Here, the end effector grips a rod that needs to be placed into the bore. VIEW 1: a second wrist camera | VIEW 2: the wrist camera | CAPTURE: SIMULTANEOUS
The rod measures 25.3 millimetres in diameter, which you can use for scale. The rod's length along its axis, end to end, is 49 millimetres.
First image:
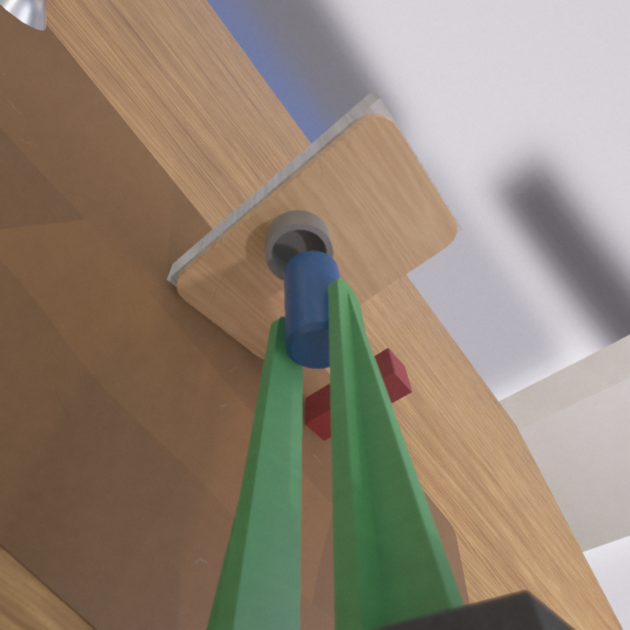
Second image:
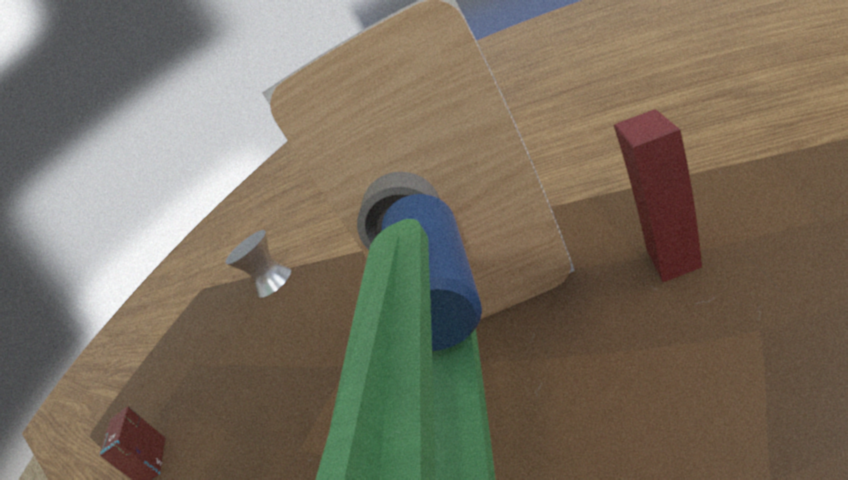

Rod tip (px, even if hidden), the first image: (311, 271)
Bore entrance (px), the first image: (299, 255)
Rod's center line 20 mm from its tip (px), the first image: (314, 299)
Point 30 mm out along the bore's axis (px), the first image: (303, 291)
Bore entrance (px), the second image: (399, 226)
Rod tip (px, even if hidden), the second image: (418, 224)
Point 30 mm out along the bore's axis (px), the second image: (396, 274)
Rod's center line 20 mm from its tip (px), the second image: (423, 257)
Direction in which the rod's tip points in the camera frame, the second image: [-0.09, -0.53, 0.84]
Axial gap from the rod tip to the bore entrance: 6 mm
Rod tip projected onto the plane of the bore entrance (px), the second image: (418, 217)
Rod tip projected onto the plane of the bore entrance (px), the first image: (310, 265)
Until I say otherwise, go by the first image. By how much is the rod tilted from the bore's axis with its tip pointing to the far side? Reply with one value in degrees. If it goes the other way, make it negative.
-4
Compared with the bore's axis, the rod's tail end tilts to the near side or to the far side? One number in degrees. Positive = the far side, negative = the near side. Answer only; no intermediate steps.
+4
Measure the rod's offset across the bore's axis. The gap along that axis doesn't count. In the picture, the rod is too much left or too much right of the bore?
Too much right
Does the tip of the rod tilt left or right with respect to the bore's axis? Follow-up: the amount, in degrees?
Right, 1 degree
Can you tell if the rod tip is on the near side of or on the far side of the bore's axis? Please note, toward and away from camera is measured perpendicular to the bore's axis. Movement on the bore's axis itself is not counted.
Far side
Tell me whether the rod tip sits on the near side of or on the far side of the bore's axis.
Far side
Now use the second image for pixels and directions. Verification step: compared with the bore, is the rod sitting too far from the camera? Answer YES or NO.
NO
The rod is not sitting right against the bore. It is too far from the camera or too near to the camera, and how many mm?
Too near to the camera, by 4 mm.
